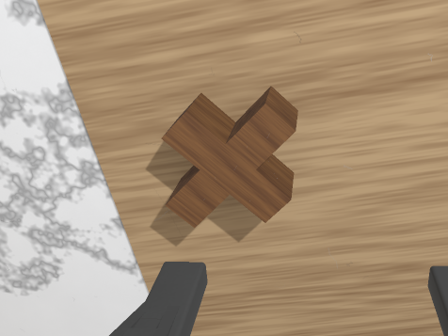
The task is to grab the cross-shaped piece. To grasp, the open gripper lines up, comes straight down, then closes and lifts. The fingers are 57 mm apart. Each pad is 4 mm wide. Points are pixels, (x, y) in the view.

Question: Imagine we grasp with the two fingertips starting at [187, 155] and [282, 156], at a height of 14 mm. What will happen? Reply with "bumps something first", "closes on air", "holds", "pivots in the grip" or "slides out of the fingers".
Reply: holds
